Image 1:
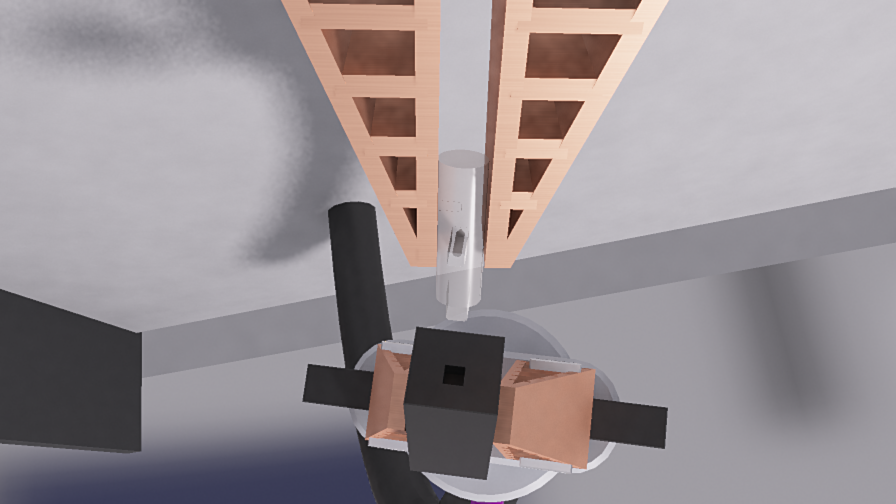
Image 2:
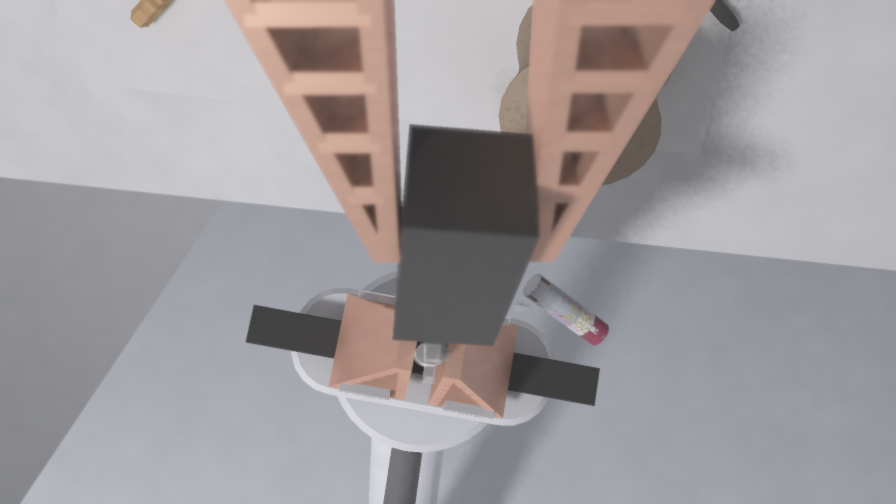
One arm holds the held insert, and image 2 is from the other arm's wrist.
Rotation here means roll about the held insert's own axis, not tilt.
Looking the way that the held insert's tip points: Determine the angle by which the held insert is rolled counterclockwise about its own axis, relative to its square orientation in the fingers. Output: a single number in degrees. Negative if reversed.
-7
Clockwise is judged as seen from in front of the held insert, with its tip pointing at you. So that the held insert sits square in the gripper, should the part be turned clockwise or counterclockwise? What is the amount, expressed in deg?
clockwise, 7°
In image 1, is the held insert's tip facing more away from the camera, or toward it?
away
